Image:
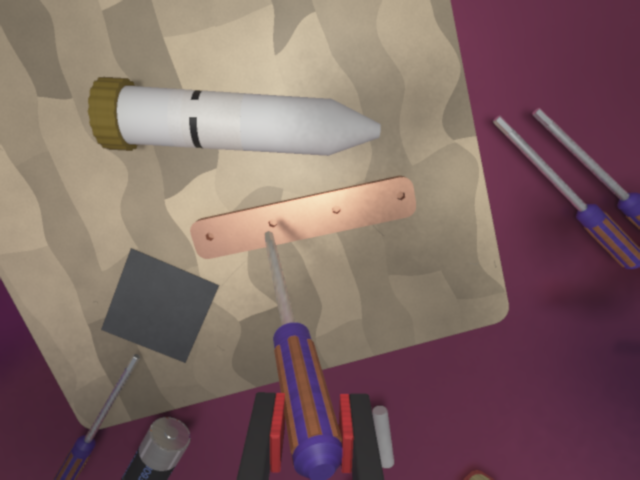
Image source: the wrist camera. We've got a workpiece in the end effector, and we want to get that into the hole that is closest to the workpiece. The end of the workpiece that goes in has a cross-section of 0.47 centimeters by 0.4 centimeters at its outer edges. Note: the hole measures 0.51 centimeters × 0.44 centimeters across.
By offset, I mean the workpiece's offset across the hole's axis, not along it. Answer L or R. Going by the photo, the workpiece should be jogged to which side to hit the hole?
L
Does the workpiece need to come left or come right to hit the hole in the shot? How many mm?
Left, 2 mm
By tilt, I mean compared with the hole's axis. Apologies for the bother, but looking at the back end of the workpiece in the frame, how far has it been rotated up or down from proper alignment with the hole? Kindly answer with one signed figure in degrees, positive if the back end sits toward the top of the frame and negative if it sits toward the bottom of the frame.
-10.9°
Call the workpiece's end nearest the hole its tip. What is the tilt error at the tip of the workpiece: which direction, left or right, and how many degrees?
Left, 11.6°
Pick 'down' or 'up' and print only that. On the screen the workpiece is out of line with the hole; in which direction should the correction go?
down
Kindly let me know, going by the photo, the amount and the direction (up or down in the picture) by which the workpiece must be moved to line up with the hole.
Down, 3 mm
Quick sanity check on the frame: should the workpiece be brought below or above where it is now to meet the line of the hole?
Below
